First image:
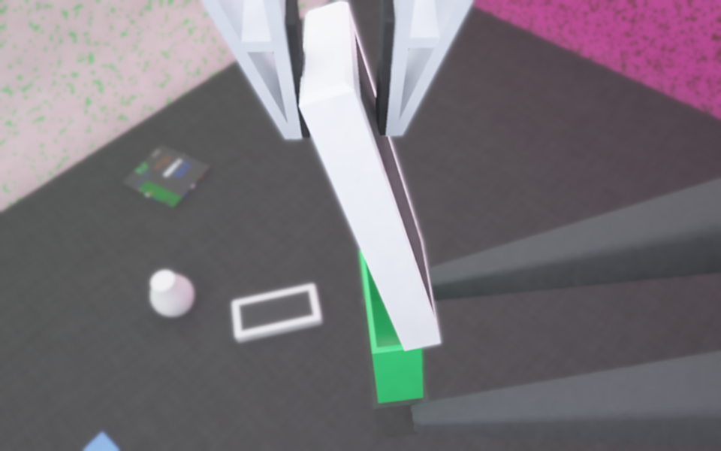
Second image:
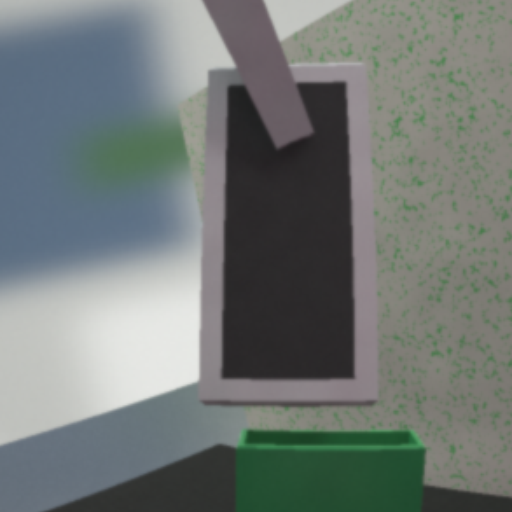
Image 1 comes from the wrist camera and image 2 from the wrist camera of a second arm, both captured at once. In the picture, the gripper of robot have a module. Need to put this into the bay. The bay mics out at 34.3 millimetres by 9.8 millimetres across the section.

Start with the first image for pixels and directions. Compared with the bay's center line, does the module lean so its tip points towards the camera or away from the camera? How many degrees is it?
Away, 2°
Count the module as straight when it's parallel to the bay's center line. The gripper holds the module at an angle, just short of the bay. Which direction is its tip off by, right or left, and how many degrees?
Right, 12 degrees
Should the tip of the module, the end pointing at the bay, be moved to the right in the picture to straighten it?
No
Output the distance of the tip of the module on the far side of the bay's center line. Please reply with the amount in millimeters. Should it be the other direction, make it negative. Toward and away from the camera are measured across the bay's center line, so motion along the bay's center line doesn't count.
-7.9
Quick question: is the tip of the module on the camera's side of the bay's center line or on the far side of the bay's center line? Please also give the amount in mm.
Camera's side, 7.9 mm
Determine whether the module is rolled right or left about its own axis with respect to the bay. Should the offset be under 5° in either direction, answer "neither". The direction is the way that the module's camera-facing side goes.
neither
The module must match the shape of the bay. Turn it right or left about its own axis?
Right
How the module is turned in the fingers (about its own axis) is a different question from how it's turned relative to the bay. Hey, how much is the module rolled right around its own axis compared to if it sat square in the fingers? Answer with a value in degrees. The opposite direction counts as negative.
0
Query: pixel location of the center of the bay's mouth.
(387, 293)
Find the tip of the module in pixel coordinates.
(415, 293)
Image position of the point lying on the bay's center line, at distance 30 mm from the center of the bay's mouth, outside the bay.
(380, 209)
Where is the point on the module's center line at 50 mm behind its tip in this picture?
(357, 134)
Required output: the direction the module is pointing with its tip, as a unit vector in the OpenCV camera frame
[0.29, 0.69, 0.66]
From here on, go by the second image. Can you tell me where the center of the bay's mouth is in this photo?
(330, 438)
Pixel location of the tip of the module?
(288, 405)
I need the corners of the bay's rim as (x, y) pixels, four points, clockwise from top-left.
(247, 430), (409, 430), (418, 444), (243, 444)
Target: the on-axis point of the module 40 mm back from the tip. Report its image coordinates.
(288, 201)
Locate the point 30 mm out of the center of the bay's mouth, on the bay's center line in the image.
(334, 290)
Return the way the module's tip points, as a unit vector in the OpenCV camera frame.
[-0.01, 0.97, -0.23]
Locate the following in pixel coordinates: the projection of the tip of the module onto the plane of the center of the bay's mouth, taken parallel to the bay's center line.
(287, 447)
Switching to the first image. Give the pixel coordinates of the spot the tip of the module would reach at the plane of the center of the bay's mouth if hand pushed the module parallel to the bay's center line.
(415, 315)
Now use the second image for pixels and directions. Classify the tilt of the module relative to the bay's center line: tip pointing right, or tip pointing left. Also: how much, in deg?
Right, 1°
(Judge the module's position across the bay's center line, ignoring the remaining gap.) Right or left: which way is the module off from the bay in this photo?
It's off to the left.
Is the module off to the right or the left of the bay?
It's off to the left.
